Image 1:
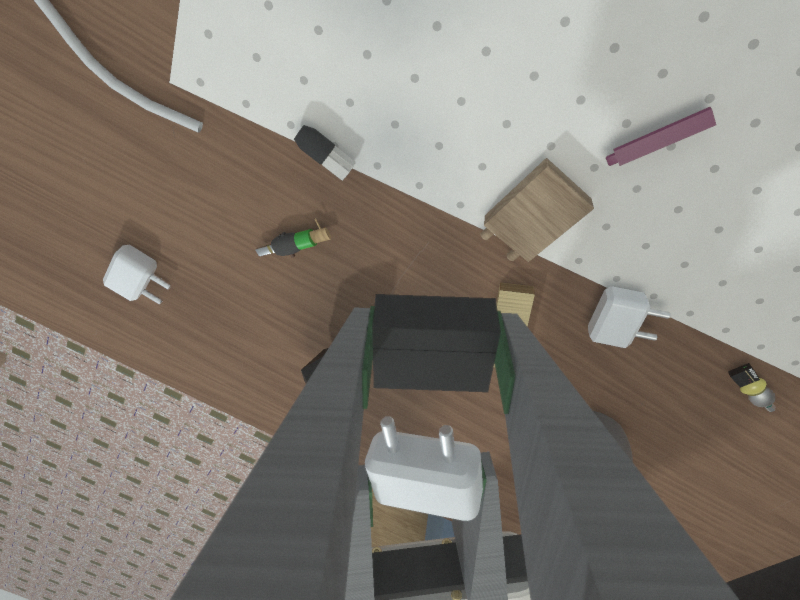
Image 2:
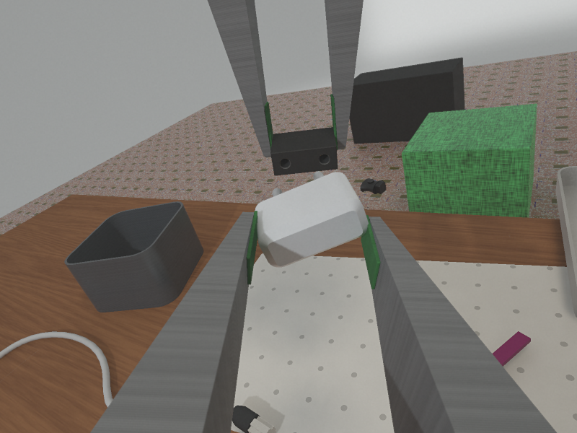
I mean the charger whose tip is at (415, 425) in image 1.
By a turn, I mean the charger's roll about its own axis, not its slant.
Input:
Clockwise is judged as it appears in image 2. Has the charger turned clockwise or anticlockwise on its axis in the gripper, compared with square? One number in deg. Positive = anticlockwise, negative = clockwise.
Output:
23
